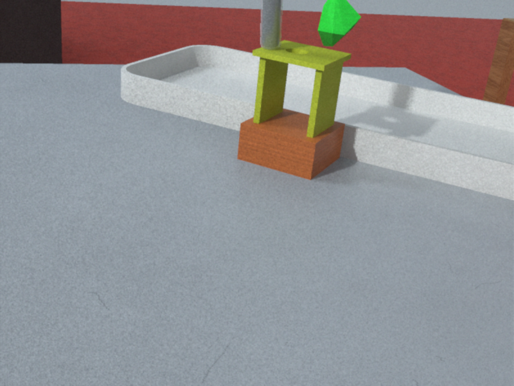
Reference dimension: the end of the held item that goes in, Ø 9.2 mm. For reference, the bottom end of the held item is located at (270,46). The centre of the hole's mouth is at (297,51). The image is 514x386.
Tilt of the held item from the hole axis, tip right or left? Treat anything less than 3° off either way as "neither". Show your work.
Tip at (270,46)
10 mm back along its center line: (271,24)
If it were straight, that would be at (273,23)
The difference has a component of 1.5 px left
At about 2.29 px/mm, that's 1.5 / 2.29 = 0.7 mm
Its back end leans asin(0.7 / 10) = 4° that way, so its tip points right
Answer: right

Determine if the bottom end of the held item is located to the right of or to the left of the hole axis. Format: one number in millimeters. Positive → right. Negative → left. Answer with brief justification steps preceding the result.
Tip at (270,46), hole at (297,51)
Gap along the axis ≈ 1.0 mm
Pushed straight in, it lands at (270,48)
Its miss has a component of 26.9 px left
Scale that way ≈ 2.25 px/mm
Offset = 26.9 / 2.25 = 12.0 mm
Answer: -12.0

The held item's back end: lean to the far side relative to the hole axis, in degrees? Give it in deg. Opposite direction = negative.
-11

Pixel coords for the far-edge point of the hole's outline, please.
(297,48)

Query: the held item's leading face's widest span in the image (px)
19 px

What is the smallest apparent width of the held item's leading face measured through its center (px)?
7 px

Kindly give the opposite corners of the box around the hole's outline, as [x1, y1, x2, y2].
[285, 48, 308, 54]

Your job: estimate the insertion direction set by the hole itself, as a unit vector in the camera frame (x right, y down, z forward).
[-0.10, 0.90, 0.42]

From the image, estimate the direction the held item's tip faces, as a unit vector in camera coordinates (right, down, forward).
[-0.02, 0.82, 0.58]

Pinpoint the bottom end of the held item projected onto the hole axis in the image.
(297,49)
